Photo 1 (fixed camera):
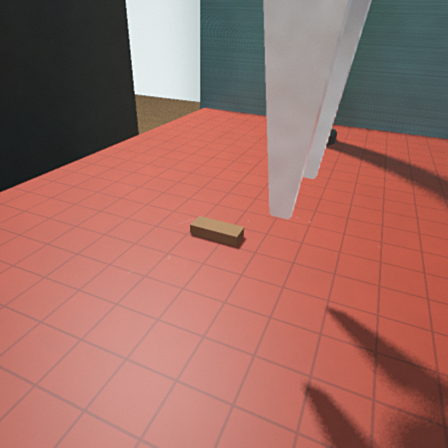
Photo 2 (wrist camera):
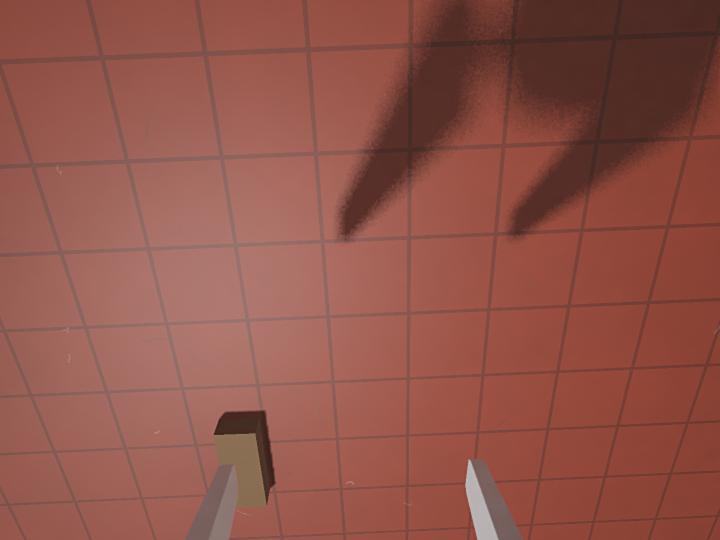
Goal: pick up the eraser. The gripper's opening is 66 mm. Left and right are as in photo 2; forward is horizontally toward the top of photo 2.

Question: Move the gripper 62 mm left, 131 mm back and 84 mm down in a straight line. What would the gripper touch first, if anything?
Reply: Nothing
